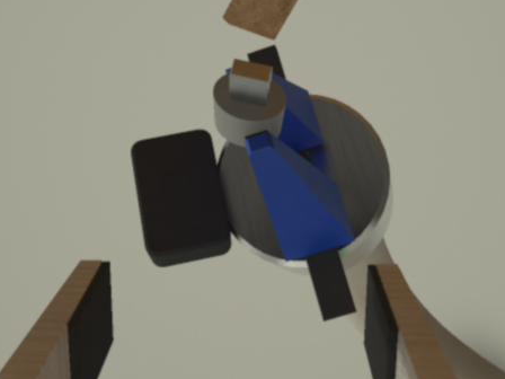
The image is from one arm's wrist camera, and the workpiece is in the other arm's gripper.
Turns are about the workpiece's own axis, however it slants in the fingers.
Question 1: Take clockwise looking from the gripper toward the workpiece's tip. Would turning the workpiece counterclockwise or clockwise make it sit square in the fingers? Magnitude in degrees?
28 degrees clockwise

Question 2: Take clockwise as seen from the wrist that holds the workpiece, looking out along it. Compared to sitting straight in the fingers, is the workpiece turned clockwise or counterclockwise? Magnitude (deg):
28 degrees counterclockwise

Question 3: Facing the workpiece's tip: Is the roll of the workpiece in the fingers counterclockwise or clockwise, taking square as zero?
clockwise

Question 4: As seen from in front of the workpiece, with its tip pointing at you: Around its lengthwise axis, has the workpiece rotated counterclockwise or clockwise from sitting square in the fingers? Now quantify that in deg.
28 degrees clockwise
